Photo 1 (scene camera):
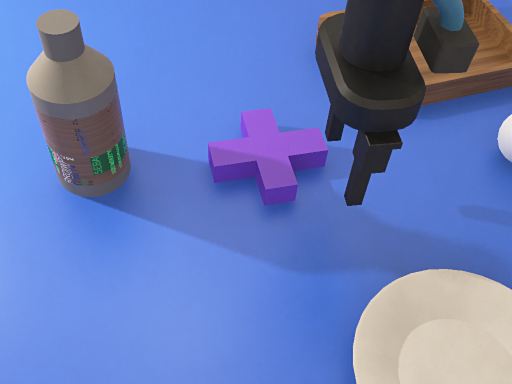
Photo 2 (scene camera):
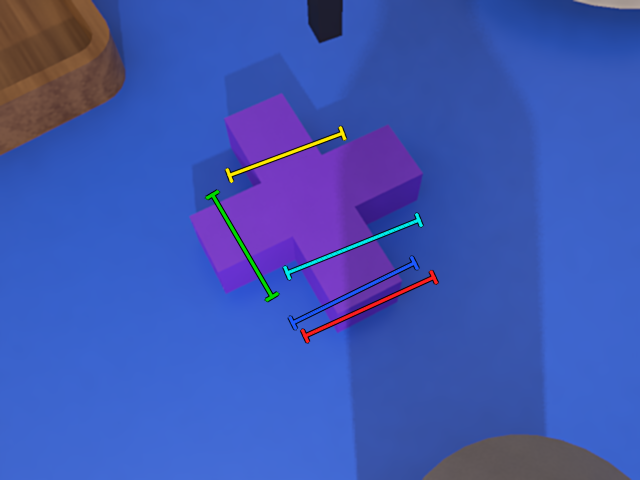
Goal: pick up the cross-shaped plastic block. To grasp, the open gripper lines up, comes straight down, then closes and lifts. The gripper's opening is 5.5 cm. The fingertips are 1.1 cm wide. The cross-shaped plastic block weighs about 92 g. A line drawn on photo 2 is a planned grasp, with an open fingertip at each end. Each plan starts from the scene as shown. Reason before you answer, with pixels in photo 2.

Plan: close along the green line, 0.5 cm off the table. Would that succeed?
Open fingertips: (212, 194) and (272, 296)
Way in: clear.
The fingers overlap it by 1.7 cm from their tips.
Width at the pads: 2.7 cm
Once gripped, the pads press on it head-on.
Weight: about 92 g
Center of mass: (308, 207), 3.1 cm horizontally from the middle of where it's gripped
The pads can hold that.
Answer: Yes

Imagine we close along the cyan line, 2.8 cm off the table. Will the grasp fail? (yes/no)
Open fingertips: (287, 272) and (418, 220)
Way in: clear.
Between the pads: nothing. They close 0.6 cm short of it.
Answer: yes
